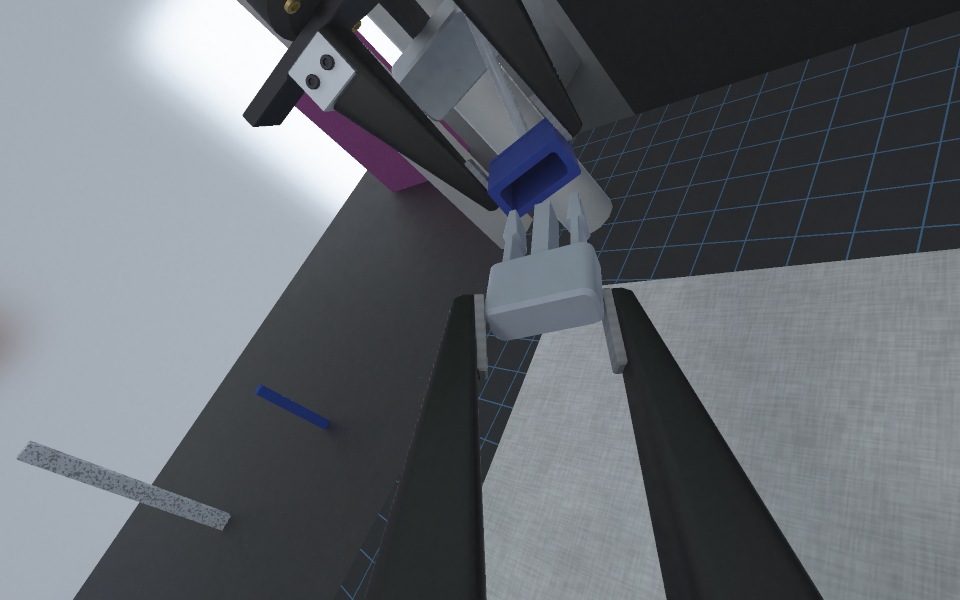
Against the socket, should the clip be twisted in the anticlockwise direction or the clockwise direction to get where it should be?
anticlockwise
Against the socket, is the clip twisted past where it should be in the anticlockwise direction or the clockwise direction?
clockwise
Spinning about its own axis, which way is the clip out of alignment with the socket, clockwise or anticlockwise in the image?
It's out clockwise.
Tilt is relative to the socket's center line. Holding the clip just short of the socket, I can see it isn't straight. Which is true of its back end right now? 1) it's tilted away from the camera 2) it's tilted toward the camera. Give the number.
1
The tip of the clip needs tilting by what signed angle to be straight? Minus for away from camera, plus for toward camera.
-10°
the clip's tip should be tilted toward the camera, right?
no
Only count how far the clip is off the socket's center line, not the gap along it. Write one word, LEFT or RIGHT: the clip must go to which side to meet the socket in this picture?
LEFT
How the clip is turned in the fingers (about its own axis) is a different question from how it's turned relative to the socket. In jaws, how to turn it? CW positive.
+22°
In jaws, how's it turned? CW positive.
-22°
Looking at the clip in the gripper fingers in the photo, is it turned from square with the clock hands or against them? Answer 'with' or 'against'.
against
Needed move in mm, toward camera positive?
-1.3 mm
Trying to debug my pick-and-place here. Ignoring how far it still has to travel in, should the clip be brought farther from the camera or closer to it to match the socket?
Farther
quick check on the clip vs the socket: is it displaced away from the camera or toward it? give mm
toward the camera, 1.3 mm
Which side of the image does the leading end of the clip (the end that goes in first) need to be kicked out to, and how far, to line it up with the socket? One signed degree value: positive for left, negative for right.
7°
